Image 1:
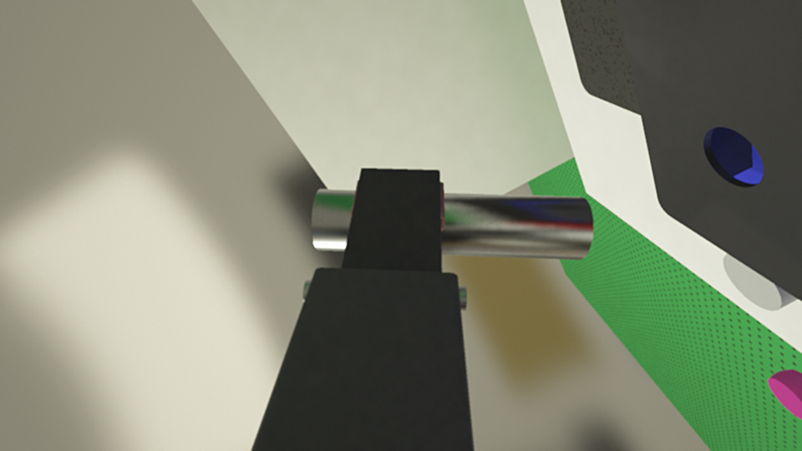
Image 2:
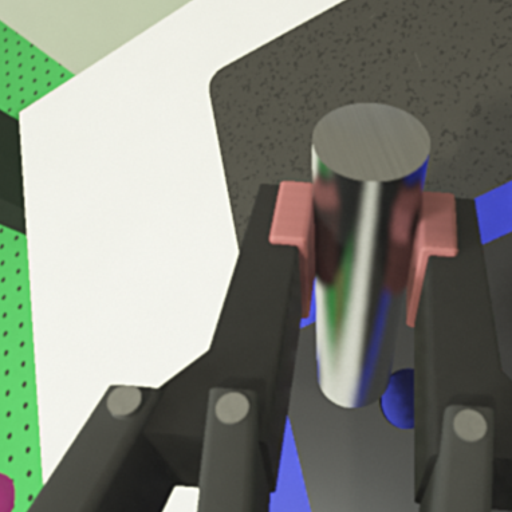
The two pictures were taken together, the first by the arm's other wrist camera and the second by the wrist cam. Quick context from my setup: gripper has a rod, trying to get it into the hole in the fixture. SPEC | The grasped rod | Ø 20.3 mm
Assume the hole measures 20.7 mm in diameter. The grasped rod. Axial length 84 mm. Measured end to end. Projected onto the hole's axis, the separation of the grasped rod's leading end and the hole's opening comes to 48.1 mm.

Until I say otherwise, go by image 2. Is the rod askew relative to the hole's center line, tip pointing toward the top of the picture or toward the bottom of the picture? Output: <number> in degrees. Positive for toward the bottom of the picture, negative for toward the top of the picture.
+26.3

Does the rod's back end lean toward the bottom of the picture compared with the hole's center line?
No

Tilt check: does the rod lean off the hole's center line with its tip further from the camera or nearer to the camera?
Further

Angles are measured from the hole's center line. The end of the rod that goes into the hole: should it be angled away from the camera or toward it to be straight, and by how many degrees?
Toward the camera, 16.5°

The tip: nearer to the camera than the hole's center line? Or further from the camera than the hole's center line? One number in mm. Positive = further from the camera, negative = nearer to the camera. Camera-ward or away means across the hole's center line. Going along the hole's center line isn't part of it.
-0.4
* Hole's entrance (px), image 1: (730, 157)
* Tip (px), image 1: (579, 228)
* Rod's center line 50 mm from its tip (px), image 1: (423, 223)
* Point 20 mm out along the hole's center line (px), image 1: (666, 189)
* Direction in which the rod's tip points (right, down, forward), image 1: [1.00, 0.03, -0.05]
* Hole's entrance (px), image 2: (407, 398)
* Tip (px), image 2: (354, 373)
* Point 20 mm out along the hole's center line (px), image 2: (386, 390)
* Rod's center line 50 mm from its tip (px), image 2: (362, 262)
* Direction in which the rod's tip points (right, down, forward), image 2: [-0.05, 0.64, 0.77]
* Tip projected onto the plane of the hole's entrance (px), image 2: (409, 395)
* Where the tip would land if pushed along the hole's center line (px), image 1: (728, 153)

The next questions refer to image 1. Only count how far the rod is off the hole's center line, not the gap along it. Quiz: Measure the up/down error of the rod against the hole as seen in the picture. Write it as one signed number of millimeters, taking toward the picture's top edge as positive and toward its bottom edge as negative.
+1.2 mm
